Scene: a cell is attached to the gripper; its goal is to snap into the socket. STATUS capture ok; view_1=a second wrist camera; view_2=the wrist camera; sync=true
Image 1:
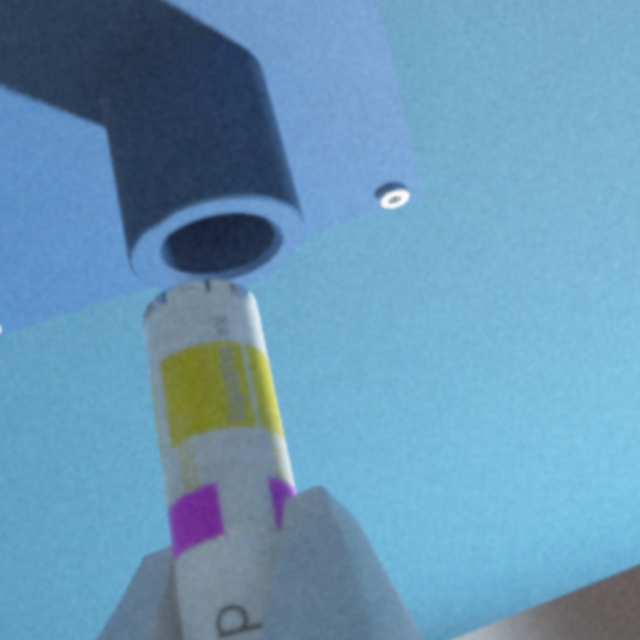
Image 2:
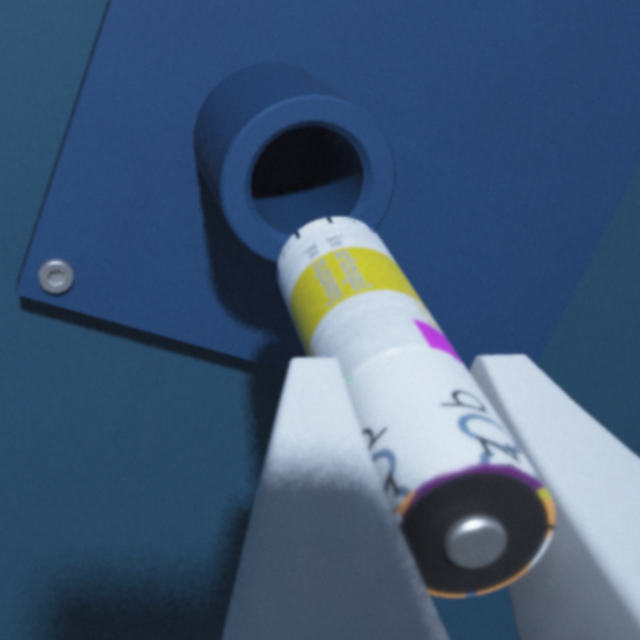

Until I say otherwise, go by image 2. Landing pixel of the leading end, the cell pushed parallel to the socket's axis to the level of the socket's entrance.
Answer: (308, 236)
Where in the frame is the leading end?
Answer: (330, 266)
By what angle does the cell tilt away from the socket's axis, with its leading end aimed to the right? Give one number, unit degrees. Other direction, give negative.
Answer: 1.5
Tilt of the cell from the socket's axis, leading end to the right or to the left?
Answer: right
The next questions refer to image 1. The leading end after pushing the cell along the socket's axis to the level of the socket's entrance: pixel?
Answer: (183, 232)
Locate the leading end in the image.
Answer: (199, 310)
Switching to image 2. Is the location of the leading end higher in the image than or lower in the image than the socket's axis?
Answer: lower
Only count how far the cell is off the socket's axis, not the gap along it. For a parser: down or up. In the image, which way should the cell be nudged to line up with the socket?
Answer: up
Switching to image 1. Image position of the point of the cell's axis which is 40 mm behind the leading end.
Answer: (253, 631)
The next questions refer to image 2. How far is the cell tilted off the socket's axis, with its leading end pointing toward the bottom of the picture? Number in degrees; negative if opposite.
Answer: -5.6
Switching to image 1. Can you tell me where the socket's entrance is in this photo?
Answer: (219, 249)
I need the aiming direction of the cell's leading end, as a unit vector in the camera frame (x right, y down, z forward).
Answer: [-0.20, -0.82, 0.54]
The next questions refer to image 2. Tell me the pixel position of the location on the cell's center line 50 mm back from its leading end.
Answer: (472, 536)
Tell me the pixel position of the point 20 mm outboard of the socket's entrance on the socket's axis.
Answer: (350, 231)
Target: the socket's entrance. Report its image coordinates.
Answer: (309, 184)
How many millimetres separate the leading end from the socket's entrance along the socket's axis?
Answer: 12 mm
